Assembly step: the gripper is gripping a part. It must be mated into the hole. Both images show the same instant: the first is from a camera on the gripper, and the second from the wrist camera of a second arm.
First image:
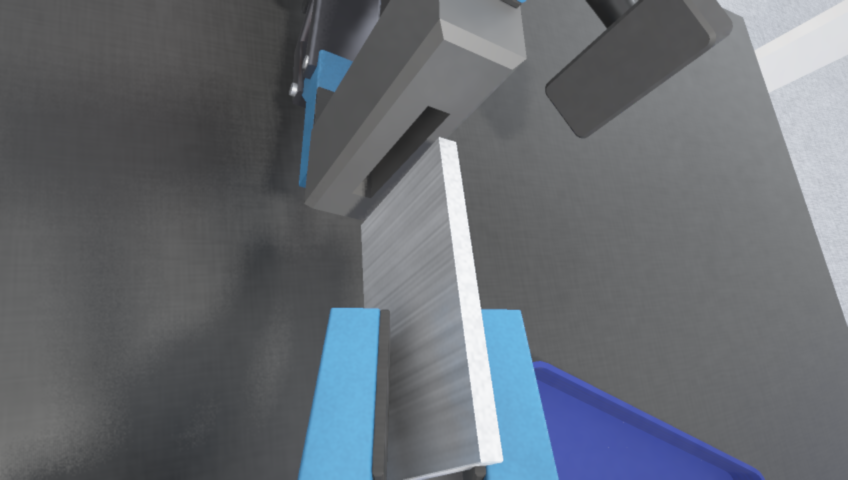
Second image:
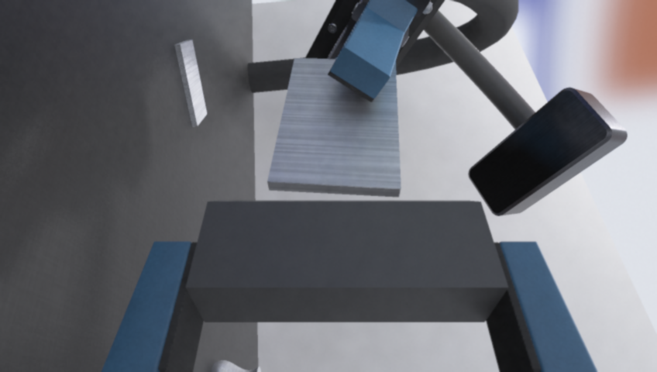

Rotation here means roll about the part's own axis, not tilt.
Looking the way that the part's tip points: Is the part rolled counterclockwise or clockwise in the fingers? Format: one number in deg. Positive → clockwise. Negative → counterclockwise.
+28

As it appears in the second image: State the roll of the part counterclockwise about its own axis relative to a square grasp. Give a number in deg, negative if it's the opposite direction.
+28

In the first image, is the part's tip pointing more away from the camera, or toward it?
Away
